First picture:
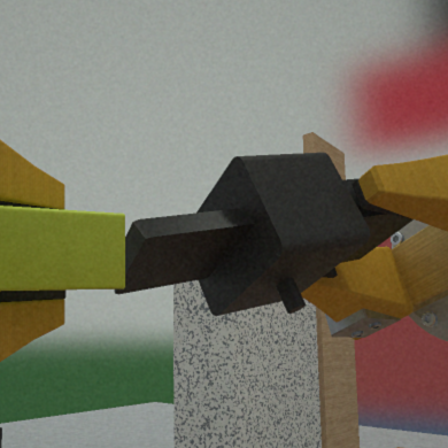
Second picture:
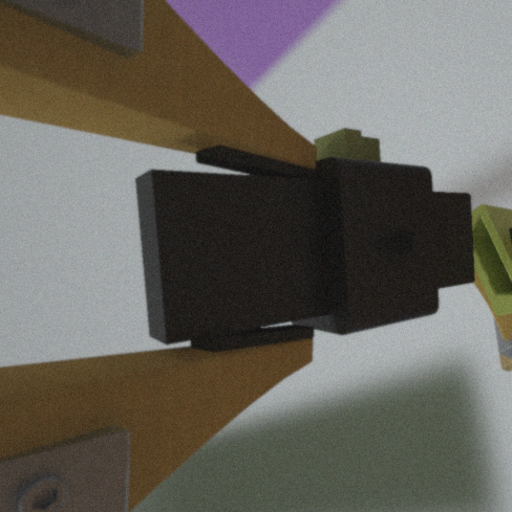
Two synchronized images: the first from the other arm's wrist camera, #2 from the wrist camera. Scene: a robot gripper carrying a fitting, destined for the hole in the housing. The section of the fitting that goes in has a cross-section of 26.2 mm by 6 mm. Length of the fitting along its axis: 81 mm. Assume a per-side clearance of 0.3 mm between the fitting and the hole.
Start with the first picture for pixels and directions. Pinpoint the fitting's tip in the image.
[124, 257]
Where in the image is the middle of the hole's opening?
[94, 254]
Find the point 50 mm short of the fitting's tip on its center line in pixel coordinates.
[302, 231]
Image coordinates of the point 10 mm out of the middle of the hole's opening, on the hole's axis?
[142, 255]
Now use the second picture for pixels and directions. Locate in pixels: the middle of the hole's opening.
[490, 259]
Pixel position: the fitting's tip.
[465, 238]
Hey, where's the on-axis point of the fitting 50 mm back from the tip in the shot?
[315, 247]
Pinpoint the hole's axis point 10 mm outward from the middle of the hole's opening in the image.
[472, 259]
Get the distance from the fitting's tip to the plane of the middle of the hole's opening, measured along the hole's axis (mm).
8.9 mm
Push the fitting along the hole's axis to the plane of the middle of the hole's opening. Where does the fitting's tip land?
[481, 239]
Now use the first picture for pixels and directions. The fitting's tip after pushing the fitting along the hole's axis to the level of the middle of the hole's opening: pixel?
[83, 256]
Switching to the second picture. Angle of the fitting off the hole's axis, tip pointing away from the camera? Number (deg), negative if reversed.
-8
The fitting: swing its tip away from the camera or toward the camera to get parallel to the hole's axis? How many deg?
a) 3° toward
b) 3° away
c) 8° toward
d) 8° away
d
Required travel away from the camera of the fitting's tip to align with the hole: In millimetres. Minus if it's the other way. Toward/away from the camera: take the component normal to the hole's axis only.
-3.4
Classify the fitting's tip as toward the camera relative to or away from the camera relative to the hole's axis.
Away
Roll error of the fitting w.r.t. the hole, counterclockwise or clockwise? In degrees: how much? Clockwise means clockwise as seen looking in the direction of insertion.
Clockwise, 27°
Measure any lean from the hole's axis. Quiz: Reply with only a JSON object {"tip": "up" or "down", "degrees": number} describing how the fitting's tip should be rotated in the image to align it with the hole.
{"tip": "down", "degrees": 4}
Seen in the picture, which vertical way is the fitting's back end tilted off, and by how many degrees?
Down, 4°
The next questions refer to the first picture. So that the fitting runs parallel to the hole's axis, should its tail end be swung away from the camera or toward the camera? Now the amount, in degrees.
0°
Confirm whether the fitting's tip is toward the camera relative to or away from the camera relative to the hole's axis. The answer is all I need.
Away
